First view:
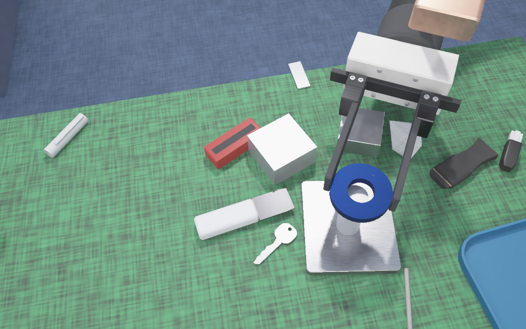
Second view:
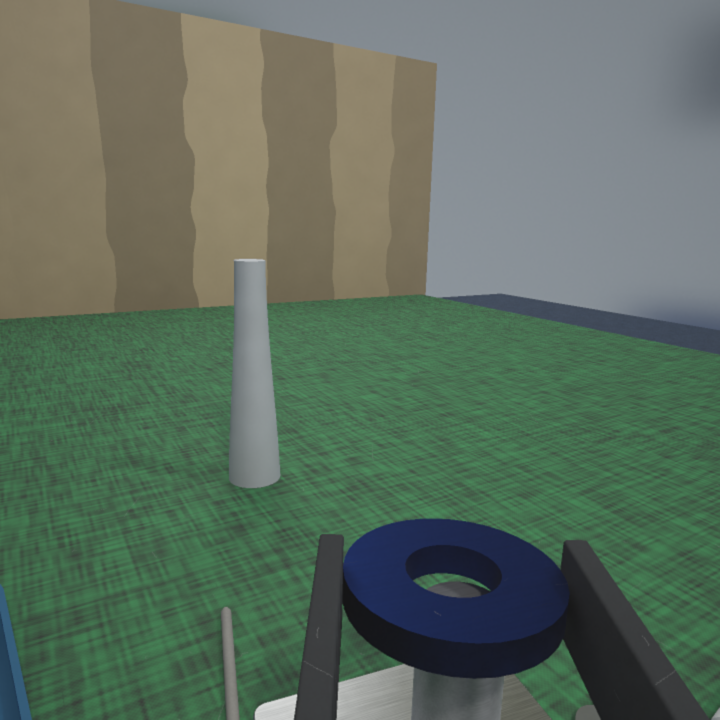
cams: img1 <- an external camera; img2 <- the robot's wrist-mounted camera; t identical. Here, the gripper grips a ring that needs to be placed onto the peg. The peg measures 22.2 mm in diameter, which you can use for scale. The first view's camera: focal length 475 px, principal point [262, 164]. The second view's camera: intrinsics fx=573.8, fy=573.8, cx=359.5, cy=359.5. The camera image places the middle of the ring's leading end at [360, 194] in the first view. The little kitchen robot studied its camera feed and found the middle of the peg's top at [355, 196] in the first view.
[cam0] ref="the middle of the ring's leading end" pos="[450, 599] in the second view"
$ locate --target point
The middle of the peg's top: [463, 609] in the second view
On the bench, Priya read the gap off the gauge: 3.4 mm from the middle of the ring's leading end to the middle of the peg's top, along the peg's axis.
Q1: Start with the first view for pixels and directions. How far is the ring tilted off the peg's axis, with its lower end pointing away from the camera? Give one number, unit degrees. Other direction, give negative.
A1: 3
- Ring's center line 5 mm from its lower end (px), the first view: [360, 191]
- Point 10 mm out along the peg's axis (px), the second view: [465, 573]
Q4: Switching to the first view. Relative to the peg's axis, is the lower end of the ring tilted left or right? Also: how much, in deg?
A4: 1° right
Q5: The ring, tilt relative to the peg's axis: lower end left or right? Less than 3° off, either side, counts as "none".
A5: none
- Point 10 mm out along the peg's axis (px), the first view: [356, 190]
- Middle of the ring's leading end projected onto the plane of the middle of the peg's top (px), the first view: [359, 196]
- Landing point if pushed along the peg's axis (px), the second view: [449, 612]
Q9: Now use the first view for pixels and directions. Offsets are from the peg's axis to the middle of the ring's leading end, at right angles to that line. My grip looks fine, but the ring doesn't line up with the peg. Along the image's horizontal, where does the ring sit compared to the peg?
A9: To the right of it.
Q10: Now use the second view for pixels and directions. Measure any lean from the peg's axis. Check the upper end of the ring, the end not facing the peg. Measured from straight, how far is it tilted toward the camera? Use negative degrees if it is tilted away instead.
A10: -3°
